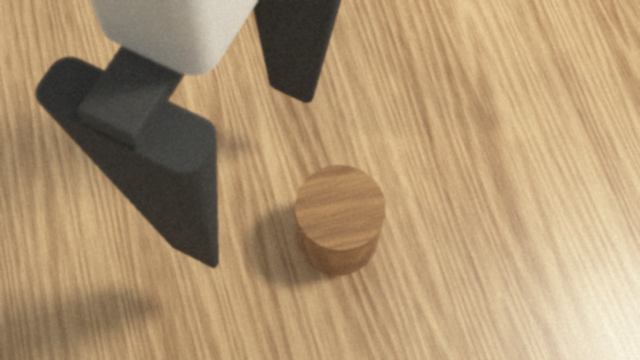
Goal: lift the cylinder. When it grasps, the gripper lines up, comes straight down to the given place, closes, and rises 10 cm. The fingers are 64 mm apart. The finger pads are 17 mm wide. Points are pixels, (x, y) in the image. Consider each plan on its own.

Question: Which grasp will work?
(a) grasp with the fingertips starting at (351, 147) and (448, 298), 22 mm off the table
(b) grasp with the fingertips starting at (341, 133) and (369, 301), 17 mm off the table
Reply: (b)

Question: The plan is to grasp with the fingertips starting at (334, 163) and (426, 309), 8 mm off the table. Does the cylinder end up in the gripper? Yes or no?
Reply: Yes

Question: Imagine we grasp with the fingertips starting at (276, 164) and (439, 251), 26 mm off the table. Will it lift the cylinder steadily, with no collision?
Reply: Yes.

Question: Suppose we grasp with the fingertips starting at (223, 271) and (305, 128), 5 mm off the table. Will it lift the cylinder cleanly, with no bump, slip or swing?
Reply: No.

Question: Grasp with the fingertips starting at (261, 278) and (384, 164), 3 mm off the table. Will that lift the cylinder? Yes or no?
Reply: Yes

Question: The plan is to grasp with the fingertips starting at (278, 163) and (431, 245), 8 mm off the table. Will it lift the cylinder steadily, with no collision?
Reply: Yes

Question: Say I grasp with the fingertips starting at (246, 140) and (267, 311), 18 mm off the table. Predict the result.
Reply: The fingers miss it, and close on air.

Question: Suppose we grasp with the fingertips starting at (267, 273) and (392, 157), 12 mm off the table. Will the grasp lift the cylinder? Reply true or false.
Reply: true
